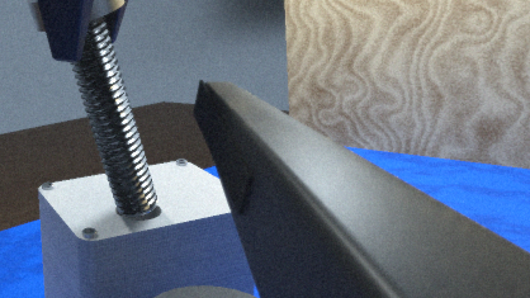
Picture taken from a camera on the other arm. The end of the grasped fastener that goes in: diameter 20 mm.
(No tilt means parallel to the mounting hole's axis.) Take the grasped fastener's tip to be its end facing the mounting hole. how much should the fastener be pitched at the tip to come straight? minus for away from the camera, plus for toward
+7°

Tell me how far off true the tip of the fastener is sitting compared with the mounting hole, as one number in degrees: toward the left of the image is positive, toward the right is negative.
-14°

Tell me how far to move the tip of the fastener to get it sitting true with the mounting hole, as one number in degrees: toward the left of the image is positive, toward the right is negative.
14°

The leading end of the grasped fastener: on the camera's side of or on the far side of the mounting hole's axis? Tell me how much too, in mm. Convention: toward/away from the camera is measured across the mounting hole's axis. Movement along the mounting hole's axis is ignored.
1.1 mm to the camera's side

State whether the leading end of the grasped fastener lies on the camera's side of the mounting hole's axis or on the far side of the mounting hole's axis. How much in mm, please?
1.1 mm to the camera's side

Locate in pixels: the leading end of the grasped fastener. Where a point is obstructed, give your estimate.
(137, 206)

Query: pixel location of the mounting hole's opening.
(138, 210)

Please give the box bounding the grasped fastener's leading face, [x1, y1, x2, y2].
[118, 195, 157, 217]

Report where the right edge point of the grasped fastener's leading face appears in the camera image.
(157, 202)

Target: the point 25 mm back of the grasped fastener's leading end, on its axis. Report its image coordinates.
(123, 159)

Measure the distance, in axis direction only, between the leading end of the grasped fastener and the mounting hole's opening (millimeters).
2.6

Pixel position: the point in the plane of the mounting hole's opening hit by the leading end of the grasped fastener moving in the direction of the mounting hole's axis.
(137, 211)
